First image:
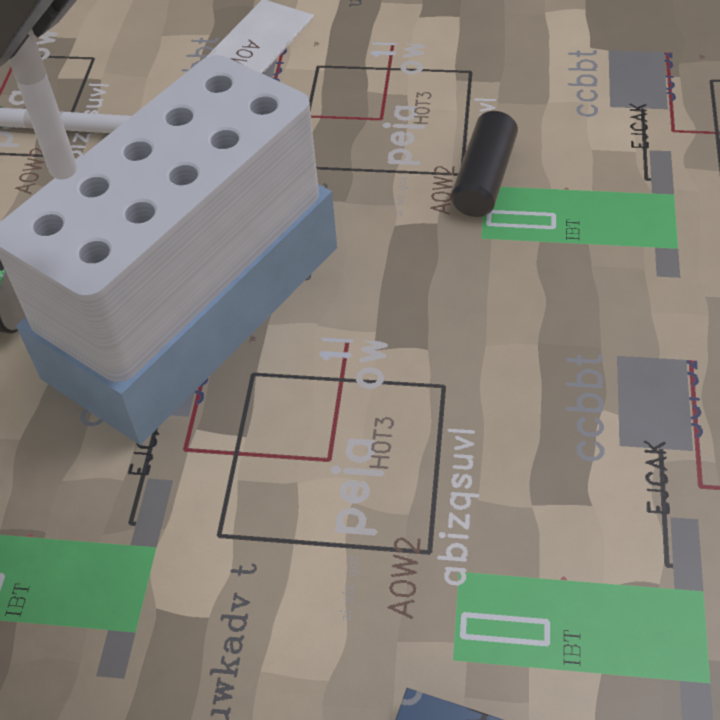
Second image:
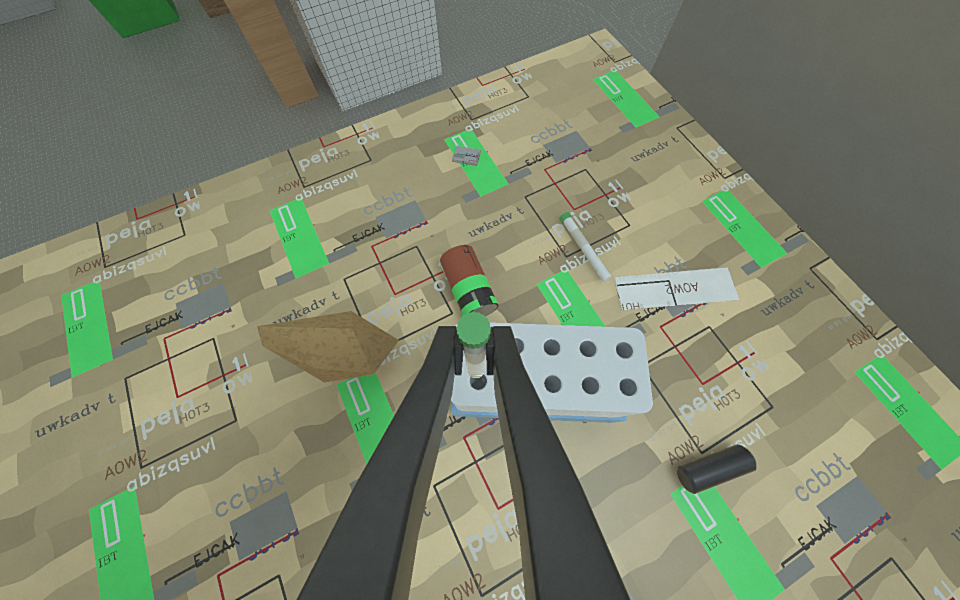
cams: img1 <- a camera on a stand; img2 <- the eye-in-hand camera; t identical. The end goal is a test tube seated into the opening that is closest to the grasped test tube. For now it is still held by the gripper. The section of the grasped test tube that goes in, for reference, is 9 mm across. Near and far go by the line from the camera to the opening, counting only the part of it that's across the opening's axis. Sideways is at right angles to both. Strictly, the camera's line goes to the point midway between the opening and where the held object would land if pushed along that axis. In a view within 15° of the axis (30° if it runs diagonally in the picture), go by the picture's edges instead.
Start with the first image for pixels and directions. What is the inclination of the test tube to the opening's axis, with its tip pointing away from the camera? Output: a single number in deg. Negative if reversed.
0
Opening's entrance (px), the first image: [93, 250]
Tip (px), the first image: [63, 170]
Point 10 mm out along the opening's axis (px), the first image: [86, 230]
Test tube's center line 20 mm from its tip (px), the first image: [47, 122]
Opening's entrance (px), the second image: [478, 380]
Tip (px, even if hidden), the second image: [476, 369]
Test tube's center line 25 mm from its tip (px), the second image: [475, 360]
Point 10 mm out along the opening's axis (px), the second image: [478, 378]
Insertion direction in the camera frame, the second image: [0.00, 0.36, 0.93]
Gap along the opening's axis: 38.7 mm
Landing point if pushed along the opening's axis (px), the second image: [476, 380]
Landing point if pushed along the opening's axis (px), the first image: [92, 252]

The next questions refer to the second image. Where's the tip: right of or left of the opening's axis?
Left
